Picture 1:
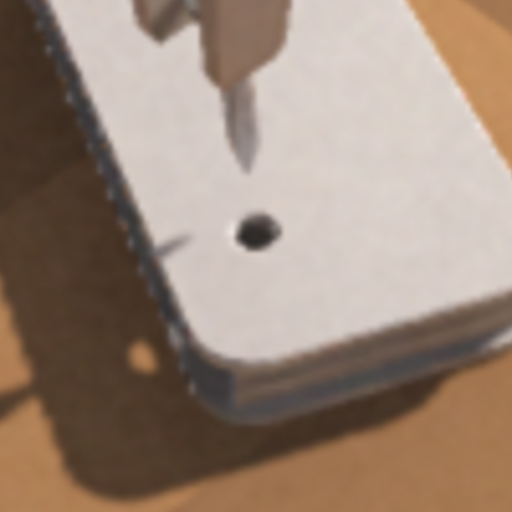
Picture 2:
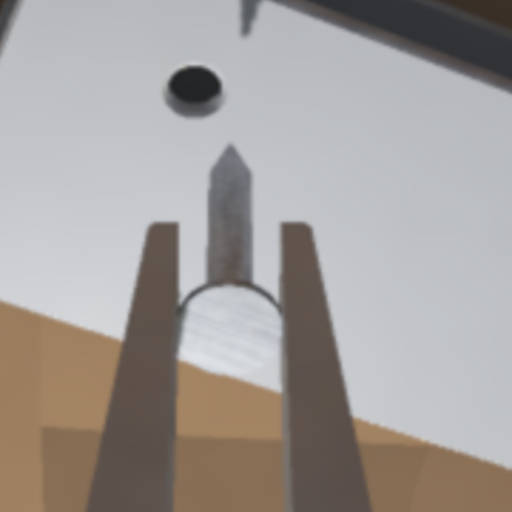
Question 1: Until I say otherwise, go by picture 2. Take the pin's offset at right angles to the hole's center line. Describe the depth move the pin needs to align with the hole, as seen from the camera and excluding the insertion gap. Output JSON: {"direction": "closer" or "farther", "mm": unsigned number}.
{"direction": "closer", "mm": 2.2}

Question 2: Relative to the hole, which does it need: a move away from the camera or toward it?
toward

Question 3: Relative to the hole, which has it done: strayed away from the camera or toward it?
away

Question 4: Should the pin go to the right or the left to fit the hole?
It should go to the left.

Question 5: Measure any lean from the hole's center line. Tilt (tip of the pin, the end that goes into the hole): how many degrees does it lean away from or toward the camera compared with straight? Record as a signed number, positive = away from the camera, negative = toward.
5.1°

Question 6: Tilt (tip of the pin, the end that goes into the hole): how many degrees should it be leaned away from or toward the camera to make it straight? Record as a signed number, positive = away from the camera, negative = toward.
-5.1°
